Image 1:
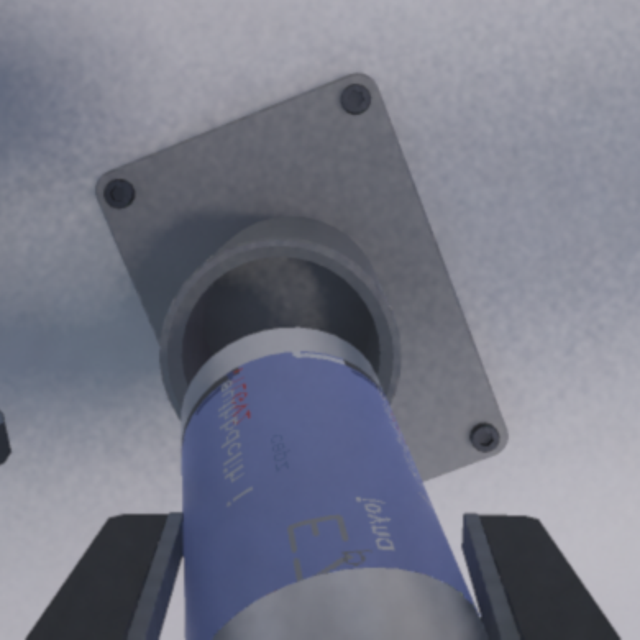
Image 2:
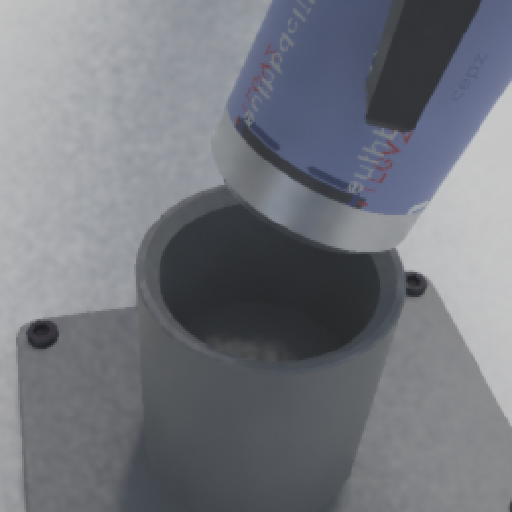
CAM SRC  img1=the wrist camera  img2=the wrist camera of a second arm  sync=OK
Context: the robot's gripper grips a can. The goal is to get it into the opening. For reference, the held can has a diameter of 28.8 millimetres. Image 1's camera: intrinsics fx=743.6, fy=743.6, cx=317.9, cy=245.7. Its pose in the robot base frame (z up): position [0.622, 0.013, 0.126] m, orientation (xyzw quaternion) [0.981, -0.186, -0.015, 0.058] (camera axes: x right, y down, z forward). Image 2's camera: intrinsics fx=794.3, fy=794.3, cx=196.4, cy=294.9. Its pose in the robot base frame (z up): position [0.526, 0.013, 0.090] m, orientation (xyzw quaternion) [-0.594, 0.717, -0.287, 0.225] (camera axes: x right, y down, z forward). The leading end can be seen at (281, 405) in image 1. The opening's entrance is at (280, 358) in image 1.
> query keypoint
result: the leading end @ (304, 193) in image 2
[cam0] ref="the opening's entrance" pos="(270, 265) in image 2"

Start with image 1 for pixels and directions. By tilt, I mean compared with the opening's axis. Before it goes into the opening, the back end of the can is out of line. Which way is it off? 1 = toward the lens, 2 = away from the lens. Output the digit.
2
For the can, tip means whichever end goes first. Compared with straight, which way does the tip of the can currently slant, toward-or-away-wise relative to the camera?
Toward the camera
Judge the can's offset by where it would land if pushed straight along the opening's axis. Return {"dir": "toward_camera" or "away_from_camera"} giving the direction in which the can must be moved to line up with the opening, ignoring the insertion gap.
{"dir": "toward_camera"}
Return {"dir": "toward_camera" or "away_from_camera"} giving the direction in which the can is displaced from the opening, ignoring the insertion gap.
{"dir": "away_from_camera"}
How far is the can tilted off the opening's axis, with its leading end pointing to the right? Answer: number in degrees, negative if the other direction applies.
-13.8
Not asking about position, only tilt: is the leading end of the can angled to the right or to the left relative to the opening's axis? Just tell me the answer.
Left
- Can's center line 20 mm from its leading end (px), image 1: (303, 506)
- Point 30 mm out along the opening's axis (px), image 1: (266, 424)
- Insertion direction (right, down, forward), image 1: [0.01, -0.12, 0.99]
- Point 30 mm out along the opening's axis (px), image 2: (292, 86)
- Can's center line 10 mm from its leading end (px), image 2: (338, 130)
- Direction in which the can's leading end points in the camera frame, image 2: [-0.36, 0.72, 0.59]
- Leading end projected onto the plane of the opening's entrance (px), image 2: (293, 263)
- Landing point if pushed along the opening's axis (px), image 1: (286, 378)
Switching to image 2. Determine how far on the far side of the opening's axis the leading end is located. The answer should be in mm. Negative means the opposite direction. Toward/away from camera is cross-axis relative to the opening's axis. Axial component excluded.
1
